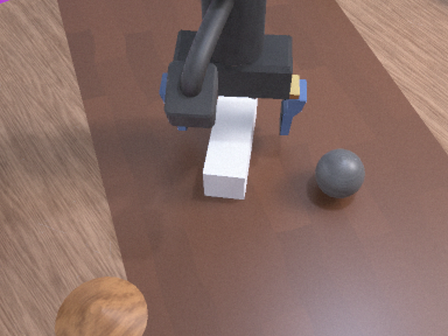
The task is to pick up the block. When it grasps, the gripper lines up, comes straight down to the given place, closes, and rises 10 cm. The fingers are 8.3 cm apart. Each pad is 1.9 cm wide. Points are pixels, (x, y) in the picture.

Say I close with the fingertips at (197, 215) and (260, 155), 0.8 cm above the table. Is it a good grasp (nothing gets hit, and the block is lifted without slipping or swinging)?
No.
